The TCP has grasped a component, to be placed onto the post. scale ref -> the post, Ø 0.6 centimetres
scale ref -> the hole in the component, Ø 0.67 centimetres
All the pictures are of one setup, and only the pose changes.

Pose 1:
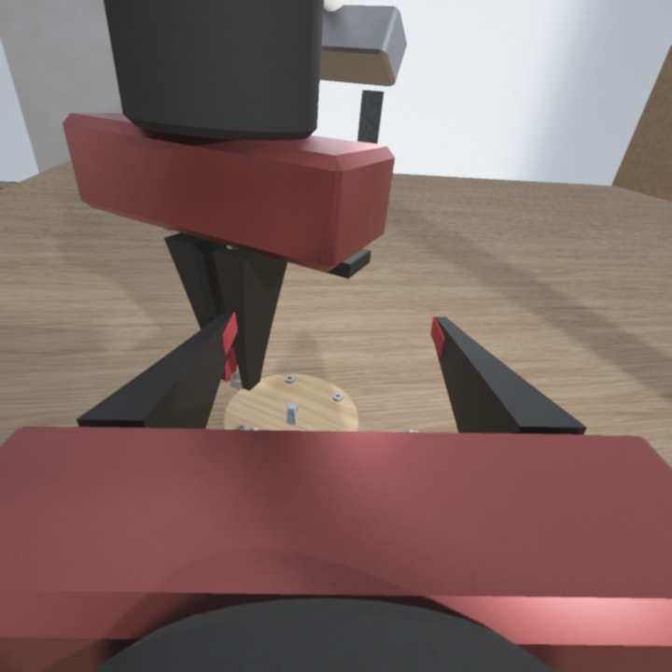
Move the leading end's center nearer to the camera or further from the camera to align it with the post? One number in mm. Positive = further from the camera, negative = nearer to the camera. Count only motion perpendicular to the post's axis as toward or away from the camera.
-19.0
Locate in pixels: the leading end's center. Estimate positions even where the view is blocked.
[239, 383]
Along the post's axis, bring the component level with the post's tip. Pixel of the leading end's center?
[239, 384]

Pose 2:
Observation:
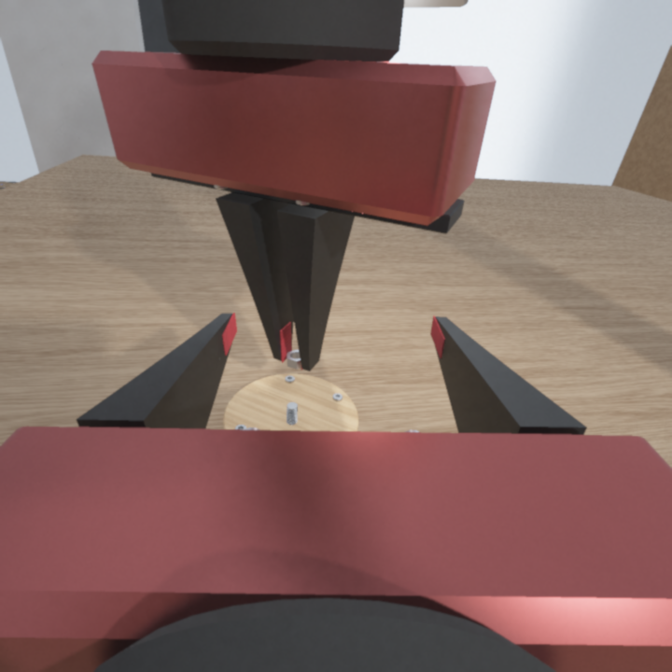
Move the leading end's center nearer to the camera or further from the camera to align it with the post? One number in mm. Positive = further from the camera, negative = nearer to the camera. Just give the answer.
-3.1
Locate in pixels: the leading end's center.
[296, 363]
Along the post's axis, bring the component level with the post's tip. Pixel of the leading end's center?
[295, 401]

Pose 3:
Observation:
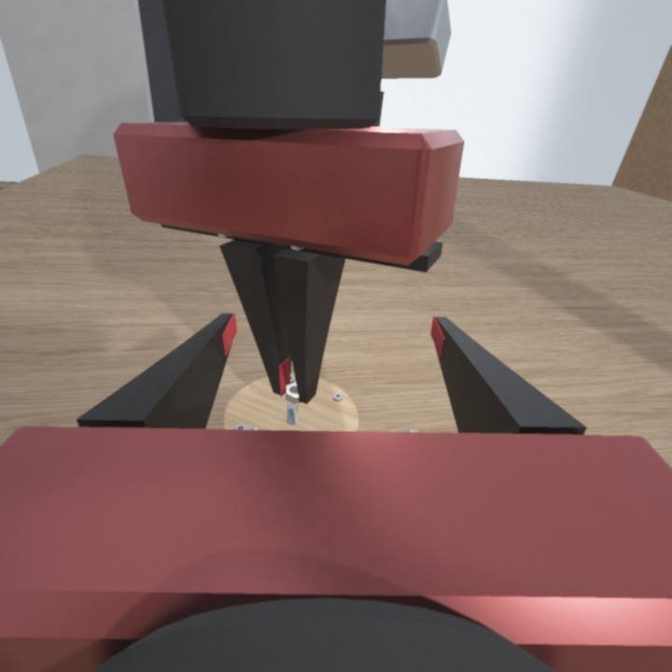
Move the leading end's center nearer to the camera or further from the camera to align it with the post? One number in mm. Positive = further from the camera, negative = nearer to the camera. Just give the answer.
-1.5
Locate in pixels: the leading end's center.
[294, 397]
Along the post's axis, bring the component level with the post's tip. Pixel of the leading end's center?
[294, 403]
